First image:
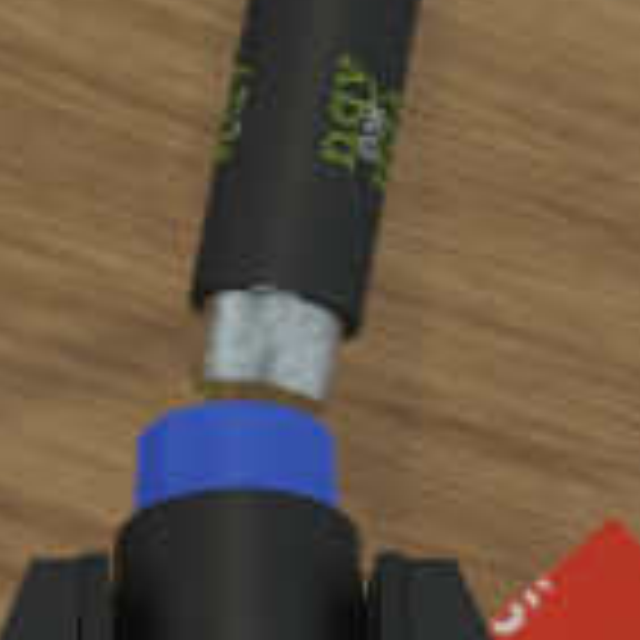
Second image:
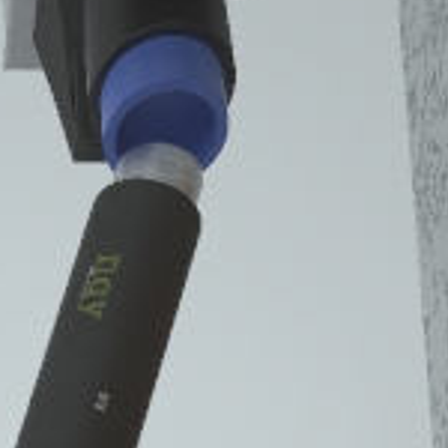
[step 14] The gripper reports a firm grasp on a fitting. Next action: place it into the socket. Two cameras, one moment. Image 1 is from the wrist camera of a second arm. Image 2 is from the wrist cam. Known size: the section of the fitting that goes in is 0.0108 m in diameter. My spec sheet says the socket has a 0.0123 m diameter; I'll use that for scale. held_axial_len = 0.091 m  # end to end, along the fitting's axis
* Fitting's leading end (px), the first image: [258, 398]
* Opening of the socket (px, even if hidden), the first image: [234, 450]
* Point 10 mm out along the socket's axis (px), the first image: [232, 337]
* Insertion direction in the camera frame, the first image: [0.00, 0.91, -0.42]
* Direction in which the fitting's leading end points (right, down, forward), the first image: [-0.19, 0.97, -0.14]
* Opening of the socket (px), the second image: [165, 137]
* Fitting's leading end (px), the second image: [160, 174]
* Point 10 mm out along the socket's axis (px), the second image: [171, 196]
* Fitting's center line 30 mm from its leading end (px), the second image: [94, 388]
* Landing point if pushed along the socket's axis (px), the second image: [157, 150]
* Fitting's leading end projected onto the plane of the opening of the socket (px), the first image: [259, 446]
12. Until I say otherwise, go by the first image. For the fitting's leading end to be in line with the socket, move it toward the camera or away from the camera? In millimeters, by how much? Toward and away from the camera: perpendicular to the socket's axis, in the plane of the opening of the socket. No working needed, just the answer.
Away, 0.5 mm
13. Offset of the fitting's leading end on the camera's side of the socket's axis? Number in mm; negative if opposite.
0.5
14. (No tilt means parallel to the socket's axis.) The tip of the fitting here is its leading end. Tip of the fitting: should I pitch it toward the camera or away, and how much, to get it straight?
Toward, 16°
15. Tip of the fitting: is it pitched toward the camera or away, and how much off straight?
Away, 16°
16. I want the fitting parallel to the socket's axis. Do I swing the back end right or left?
Left
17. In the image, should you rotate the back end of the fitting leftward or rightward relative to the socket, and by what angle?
Leftward, 12°
